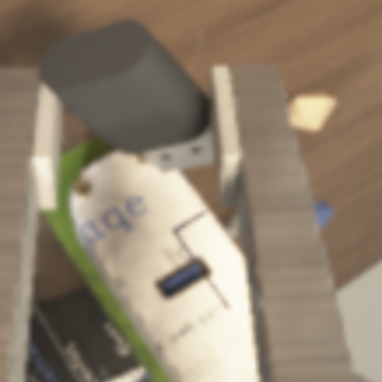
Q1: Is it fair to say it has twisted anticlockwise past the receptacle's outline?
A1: No
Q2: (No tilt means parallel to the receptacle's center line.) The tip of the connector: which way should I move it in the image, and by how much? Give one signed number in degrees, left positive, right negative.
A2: 26°
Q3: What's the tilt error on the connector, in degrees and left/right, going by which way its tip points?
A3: 26° right
